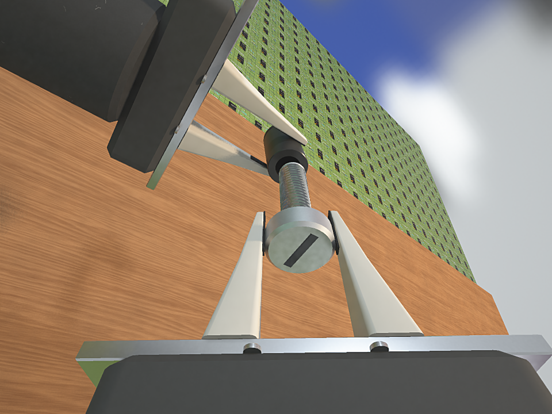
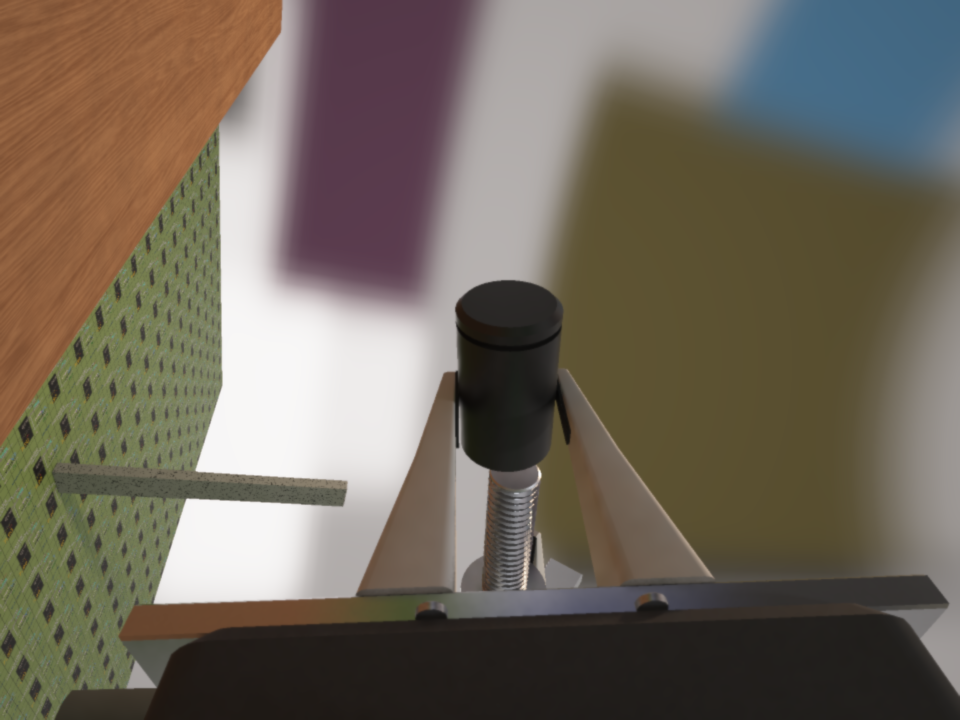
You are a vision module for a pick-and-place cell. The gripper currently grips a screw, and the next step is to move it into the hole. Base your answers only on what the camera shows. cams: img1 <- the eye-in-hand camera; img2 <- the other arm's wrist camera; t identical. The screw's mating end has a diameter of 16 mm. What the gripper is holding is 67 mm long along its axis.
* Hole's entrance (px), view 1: [288, 167]
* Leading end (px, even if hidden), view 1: [292, 173]
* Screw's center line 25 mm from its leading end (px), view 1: [294, 196]
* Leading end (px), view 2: [515, 471]
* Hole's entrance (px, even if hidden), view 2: [505, 439]
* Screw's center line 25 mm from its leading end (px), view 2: [509, 529]
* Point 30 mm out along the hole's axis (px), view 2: [504, 507]
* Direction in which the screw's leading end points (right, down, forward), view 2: [0.04, -0.85, -0.52]
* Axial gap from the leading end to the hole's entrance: 13 mm
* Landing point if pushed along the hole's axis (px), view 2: [516, 441]
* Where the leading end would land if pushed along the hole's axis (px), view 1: [289, 163]

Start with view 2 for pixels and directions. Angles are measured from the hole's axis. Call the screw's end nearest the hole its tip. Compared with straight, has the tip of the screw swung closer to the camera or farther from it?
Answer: farther

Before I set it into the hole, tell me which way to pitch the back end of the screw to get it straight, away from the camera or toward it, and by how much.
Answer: Away from the camera by 4°

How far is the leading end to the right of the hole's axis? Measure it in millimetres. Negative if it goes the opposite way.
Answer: 3

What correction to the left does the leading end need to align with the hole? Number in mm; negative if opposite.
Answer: 3

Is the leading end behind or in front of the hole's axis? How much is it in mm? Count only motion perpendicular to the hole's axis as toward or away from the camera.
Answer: 1 mm in front

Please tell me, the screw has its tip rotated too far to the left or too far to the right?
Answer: Too far to the right.

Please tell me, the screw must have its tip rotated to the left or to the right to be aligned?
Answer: To the left.
